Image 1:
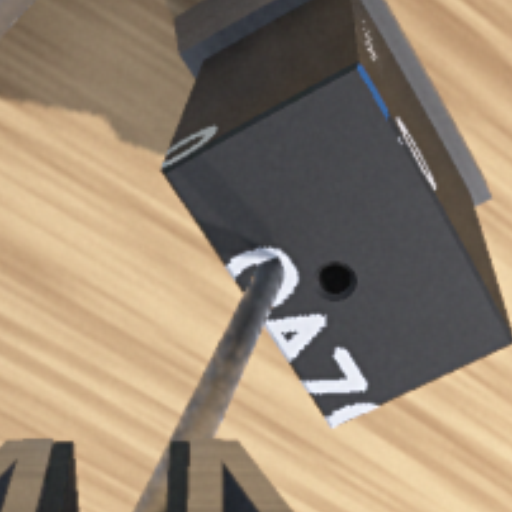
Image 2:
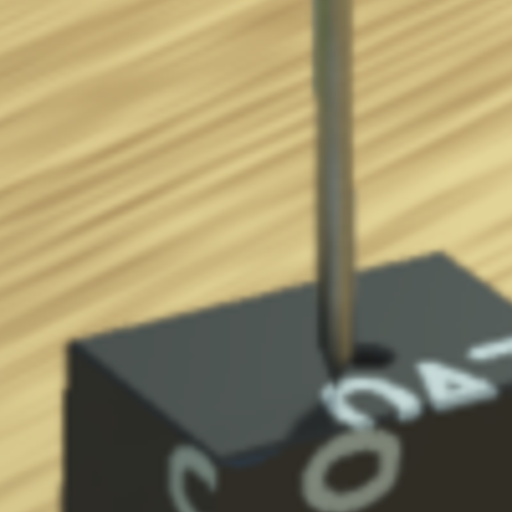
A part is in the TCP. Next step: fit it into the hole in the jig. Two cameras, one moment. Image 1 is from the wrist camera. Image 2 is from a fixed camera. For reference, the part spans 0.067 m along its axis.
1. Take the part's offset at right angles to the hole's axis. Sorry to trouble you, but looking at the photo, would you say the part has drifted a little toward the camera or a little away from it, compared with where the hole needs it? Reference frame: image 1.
toward
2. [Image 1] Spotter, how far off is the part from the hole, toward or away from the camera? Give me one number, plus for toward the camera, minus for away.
+2.5 mm
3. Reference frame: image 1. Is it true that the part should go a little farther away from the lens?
Yes
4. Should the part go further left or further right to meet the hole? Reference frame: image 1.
right
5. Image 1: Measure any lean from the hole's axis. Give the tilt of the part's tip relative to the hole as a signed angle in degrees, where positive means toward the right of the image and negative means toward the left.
+7°
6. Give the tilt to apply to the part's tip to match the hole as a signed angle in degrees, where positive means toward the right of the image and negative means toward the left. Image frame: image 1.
-7°
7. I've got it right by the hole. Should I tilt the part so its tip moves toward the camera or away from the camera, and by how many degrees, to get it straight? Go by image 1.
Tip toward the camera, 3°
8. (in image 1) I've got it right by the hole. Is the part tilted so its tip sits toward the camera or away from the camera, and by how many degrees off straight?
Tip away from the camera, 3°
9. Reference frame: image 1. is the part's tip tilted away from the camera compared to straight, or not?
yes
